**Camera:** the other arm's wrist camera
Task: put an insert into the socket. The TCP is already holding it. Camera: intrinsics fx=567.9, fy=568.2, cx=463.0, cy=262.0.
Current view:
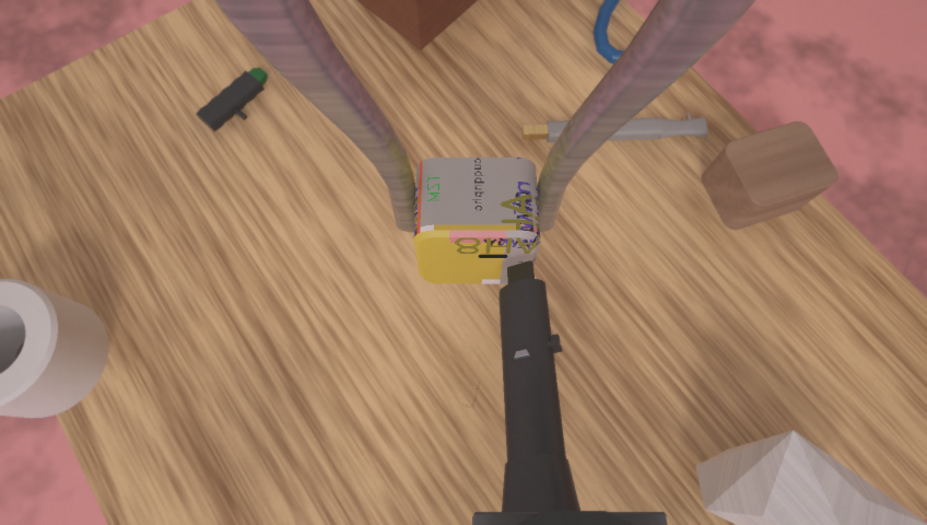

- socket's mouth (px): (492, 256)
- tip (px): (519, 265)
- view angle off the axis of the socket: 64°
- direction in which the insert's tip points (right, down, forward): [0.00, -0.76, 0.65]
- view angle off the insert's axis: 50°
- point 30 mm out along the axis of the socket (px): (497, 424)
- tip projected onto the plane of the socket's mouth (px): (519, 250)
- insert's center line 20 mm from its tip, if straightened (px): (525, 377)
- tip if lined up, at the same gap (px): (493, 270)
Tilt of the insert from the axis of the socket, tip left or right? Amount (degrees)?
1° left
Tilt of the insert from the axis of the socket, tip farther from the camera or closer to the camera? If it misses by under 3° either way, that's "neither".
farther
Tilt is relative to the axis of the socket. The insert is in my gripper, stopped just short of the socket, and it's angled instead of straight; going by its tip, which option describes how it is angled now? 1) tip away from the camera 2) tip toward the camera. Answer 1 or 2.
1
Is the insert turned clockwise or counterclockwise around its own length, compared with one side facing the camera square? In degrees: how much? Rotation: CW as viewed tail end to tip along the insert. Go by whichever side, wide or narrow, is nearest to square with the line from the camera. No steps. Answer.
17° counterclockwise
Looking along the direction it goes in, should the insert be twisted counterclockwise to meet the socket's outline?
No.
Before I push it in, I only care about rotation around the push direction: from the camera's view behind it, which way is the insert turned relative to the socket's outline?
Counterclockwise
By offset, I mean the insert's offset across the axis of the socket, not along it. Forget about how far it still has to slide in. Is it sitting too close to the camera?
Yes
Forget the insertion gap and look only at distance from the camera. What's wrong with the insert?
Too close to the camera.
